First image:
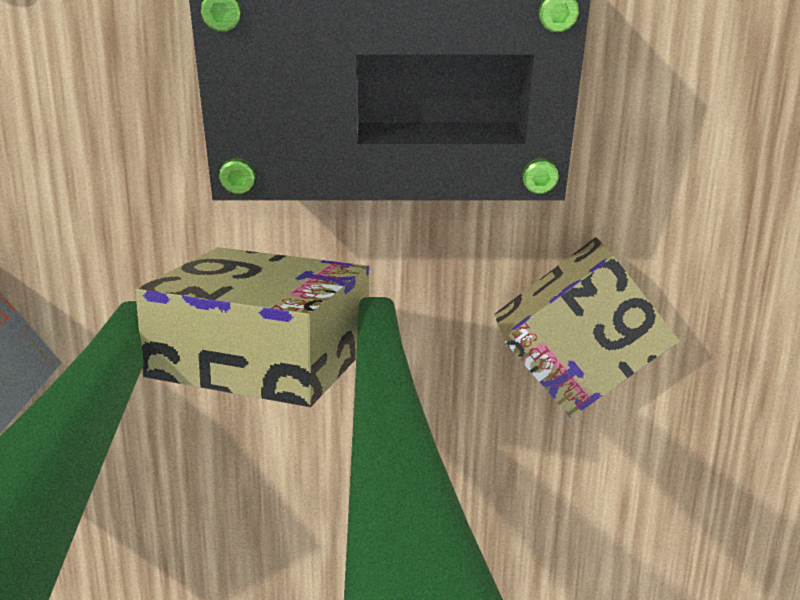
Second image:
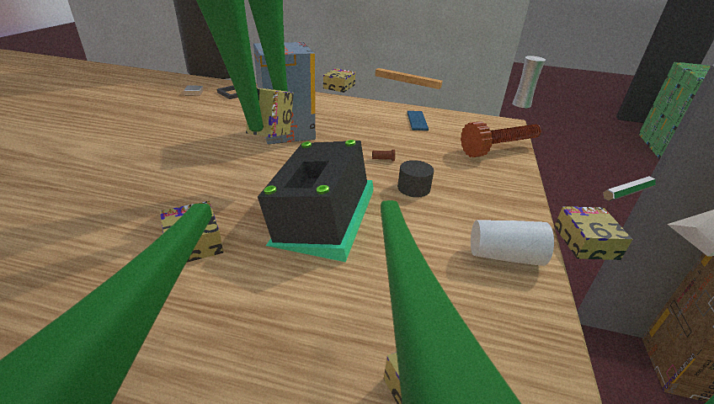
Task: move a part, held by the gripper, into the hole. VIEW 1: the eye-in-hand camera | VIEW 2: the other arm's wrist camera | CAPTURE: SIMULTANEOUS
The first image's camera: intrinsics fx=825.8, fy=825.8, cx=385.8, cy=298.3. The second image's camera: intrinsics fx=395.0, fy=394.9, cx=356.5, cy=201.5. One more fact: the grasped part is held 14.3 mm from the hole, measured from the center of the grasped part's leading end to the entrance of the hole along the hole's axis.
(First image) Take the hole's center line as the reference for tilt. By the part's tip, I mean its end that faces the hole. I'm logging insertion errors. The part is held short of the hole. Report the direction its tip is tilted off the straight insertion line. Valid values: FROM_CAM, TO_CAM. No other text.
FROM_CAM
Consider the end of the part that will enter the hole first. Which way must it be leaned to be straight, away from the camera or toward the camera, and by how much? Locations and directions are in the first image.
Toward the camera, 11.9°
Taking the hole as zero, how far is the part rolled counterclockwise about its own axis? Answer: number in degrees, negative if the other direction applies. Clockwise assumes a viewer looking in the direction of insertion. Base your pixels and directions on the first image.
1.0
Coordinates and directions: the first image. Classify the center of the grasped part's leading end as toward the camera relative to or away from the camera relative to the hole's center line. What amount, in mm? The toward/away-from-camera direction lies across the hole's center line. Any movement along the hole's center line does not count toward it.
34.1 mm away
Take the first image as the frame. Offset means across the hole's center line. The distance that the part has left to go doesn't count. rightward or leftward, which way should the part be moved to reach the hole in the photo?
rightward
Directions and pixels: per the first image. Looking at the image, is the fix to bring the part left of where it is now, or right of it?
The fix is to bring it right.
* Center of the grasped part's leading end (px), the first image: (292, 295)
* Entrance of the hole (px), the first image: (443, 100)
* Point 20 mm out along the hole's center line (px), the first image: (451, 140)
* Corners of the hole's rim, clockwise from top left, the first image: (355, 54), (534, 54), (525, 143), (357, 143)
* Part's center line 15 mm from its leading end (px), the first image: (255, 322)
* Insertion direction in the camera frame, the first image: [-0.01, -0.53, 0.85]
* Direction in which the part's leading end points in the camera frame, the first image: [0.32, -0.31, 0.89]
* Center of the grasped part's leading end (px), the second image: (269, 133)
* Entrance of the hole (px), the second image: (307, 173)
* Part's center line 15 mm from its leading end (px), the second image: (270, 109)
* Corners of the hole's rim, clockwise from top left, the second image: (303, 161), (329, 160), (311, 187), (283, 188)
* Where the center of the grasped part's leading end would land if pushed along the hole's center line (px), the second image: (274, 154)
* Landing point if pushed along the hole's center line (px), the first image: (298, 259)
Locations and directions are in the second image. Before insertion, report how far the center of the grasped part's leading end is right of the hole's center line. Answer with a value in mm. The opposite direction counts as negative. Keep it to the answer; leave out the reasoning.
-15.9
